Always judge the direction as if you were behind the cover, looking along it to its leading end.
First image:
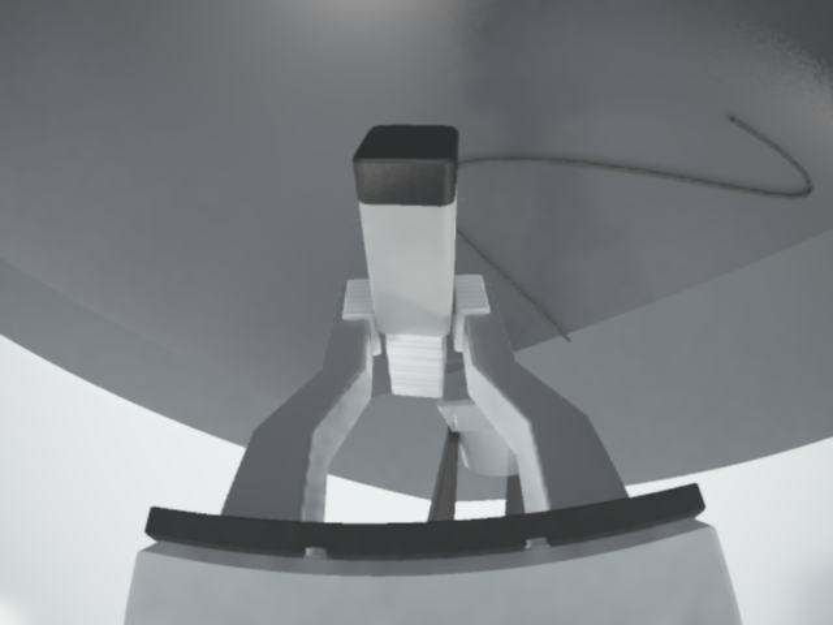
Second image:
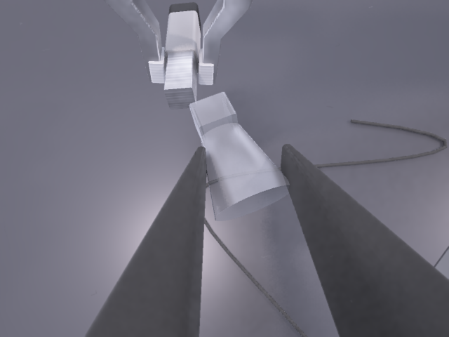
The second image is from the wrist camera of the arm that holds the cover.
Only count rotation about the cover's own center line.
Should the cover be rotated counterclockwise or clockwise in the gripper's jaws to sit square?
Clockwise
